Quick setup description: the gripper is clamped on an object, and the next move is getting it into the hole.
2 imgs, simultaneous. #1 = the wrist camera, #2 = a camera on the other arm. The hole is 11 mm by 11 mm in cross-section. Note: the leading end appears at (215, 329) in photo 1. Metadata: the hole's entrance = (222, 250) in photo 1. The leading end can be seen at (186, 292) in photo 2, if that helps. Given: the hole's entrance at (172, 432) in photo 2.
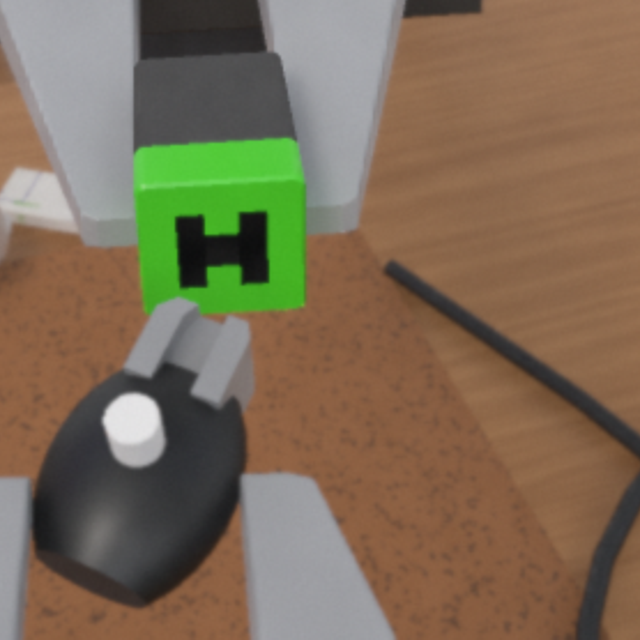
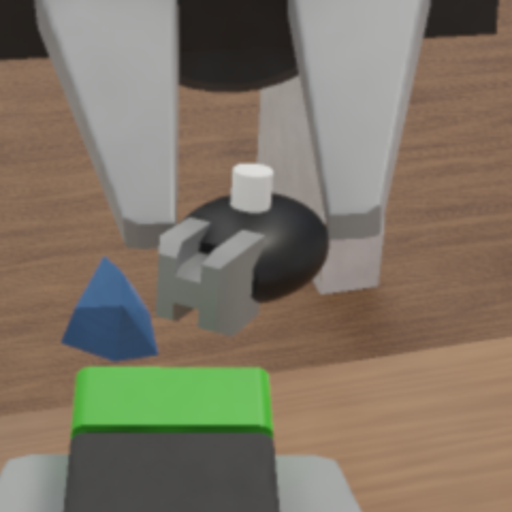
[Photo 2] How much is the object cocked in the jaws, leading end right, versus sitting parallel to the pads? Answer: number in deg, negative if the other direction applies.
-27
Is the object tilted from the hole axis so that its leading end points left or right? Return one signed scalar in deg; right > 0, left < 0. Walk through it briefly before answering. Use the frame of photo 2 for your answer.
Leading end at (186, 292)
20 mm back along its center line: (255, 242)
If it were straight, that would be at (186, 192)
The difference has a component of 69.6 px right
At about 7.5 px/mm, that's 69.6 / 7.5 = 9.3 mm
Its tail end leans asin(9.3 / 20) = 28° that way, so its leading end points left
Answer: -28
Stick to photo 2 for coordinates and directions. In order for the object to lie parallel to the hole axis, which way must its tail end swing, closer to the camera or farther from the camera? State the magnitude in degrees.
19 degrees closer
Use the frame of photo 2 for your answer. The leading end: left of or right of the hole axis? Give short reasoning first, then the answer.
Leading end at (186, 292), hole at (172, 432)
Gap along the axis ≈ 18.4 mm
Pushed straight in, it lands at (187, 408)
Its miss has a component of 15.6 px right
Scale that way ≈ 9.28 px/mm
Offset = 15.6 / 9.28 = 1.7 mm
Answer: Right
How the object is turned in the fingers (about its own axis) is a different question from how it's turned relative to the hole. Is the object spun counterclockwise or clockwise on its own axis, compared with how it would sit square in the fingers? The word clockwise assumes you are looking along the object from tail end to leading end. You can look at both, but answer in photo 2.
Counterclockwise
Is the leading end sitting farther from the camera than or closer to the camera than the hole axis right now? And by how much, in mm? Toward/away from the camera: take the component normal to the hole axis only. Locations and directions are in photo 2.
3.7 mm closer
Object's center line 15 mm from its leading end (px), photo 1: (155, 449)
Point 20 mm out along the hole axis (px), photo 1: (233, 364)
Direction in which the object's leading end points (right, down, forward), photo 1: [0.43, -0.70, 0.57]
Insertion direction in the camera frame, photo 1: [-0.03, -0.51, 0.86]
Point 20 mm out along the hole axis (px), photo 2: (172, 307)
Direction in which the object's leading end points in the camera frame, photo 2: [-0.46, 0.19, -0.87]
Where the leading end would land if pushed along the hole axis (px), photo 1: (207, 226)
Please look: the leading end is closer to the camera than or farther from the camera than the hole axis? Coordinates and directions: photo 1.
Closer
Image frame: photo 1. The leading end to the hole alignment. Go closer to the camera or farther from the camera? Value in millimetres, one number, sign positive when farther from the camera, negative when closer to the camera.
3.7
